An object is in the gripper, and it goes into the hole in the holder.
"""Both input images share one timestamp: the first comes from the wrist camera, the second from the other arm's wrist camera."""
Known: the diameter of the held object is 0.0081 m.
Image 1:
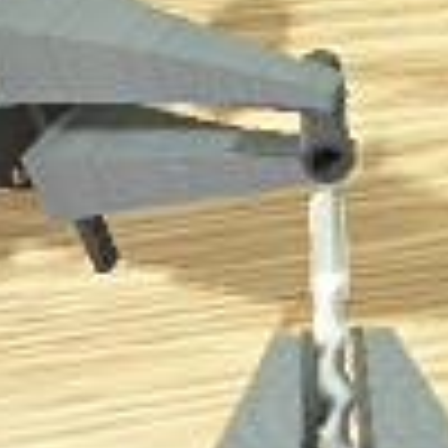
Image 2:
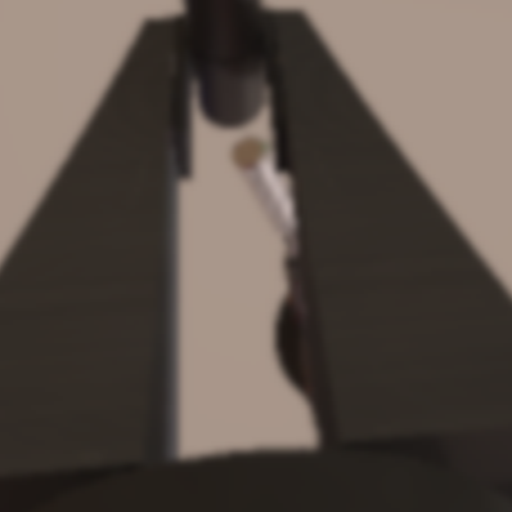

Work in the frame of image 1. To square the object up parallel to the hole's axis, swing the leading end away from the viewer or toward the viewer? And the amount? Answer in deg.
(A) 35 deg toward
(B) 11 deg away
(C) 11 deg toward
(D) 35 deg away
C
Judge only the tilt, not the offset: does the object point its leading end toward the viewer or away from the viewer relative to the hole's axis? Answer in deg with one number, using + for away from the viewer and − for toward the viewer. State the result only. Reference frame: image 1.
11
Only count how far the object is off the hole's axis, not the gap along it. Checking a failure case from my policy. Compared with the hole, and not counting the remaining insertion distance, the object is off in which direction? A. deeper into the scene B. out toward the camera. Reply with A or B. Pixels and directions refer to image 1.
B
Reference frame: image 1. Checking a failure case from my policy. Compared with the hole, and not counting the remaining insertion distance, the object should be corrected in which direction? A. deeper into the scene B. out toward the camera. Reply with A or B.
A
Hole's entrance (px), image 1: (327, 162)
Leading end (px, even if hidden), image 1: (326, 204)
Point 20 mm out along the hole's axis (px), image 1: (330, 206)
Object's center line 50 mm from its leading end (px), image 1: (331, 307)
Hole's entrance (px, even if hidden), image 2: (231, 99)
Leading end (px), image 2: (249, 151)
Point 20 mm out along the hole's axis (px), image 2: (234, 143)
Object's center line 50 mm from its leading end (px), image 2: (289, 225)
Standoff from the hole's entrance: 23 mm
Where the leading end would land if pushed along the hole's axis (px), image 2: (246, 100)
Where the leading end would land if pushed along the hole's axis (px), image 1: (322, 152)
